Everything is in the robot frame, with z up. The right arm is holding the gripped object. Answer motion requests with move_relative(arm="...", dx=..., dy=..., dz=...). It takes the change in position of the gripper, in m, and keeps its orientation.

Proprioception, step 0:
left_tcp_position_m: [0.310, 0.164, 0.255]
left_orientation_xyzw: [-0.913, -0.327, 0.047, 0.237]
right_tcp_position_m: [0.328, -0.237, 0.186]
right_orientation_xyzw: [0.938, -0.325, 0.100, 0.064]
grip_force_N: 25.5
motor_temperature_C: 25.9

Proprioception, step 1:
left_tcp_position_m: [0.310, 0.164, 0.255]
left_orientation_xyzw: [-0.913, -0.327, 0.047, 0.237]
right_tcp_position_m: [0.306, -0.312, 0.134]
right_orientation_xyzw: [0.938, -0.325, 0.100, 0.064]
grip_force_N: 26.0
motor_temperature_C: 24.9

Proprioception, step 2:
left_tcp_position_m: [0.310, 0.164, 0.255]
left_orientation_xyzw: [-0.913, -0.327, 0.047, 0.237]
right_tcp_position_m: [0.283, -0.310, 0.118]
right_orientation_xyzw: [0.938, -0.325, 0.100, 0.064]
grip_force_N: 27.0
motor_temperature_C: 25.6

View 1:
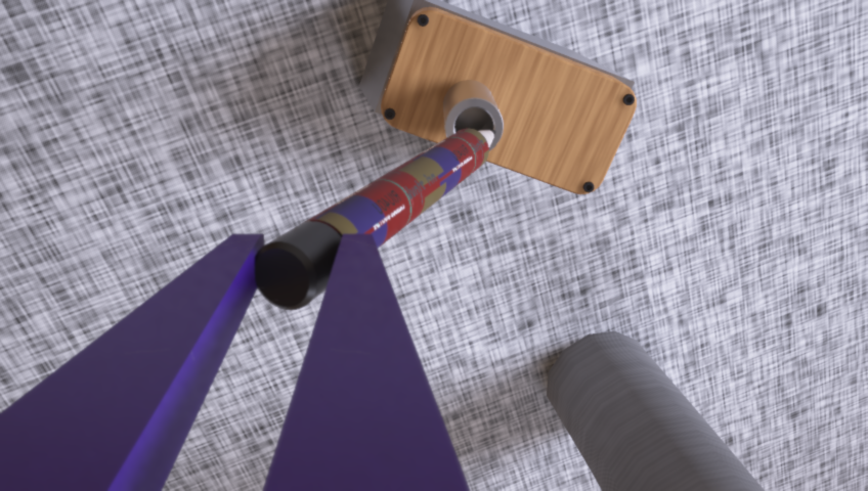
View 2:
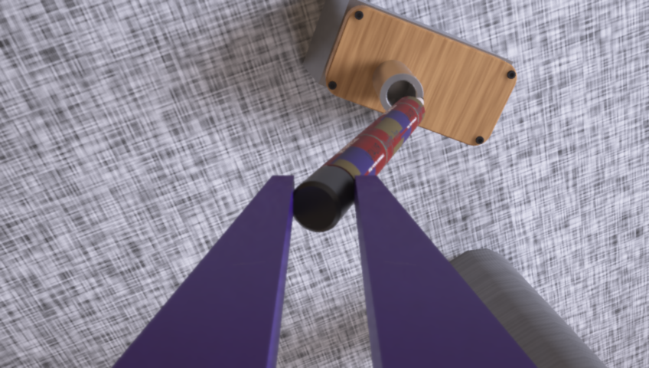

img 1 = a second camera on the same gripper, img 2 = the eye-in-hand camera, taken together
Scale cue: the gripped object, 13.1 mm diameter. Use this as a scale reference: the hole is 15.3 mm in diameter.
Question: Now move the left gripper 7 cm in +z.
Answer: move_relative(arm="left", dx=0.000, dy=0.000, dz=0.070)
